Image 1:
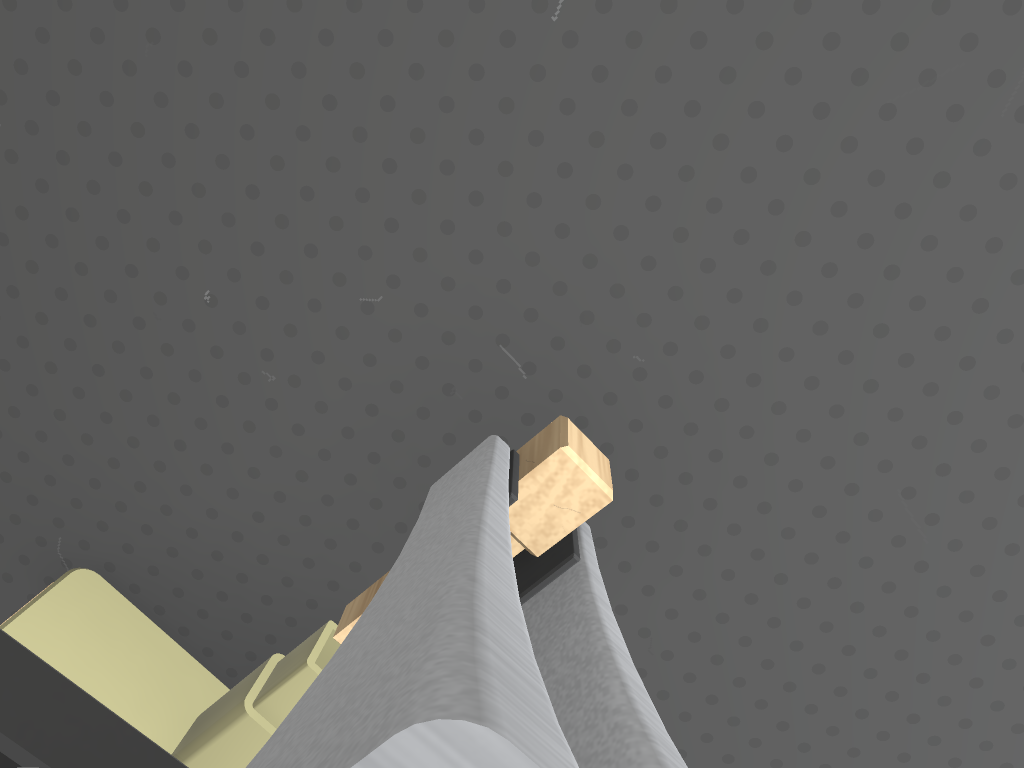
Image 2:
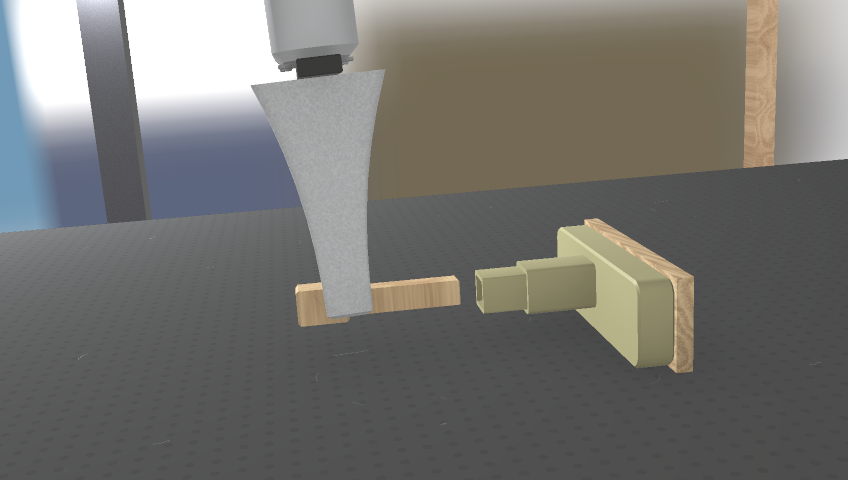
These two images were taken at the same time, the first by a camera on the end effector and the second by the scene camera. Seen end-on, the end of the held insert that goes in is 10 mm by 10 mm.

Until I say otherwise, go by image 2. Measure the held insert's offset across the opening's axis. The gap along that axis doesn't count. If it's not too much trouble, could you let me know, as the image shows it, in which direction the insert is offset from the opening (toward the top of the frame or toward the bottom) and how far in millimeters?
Toward the top of the frame, 1.6 mm
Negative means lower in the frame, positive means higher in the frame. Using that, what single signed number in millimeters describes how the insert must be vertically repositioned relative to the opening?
-1.6 mm
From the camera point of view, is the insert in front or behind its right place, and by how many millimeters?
In front, 4.3 mm
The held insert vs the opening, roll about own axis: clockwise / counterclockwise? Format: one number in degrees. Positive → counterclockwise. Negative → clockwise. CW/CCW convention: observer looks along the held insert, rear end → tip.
4
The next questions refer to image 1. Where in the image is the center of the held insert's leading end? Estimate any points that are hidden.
[355, 637]
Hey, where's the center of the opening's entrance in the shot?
[343, 662]
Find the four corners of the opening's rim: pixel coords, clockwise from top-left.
[333, 628], [369, 662], [353, 698], [314, 662]
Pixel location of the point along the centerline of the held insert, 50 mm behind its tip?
[530, 499]
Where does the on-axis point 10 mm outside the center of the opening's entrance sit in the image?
[373, 638]
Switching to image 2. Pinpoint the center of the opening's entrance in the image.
[479, 291]
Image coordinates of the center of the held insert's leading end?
[458, 289]
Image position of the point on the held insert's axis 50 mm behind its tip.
[334, 301]
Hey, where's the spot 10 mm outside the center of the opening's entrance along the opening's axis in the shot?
[455, 294]
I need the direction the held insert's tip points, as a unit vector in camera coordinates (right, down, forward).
[0.99, -0.09, 0.13]
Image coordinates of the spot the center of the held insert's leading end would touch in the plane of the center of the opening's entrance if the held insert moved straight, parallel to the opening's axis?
[480, 287]
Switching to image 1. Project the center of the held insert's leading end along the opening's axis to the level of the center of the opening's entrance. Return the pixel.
[326, 660]
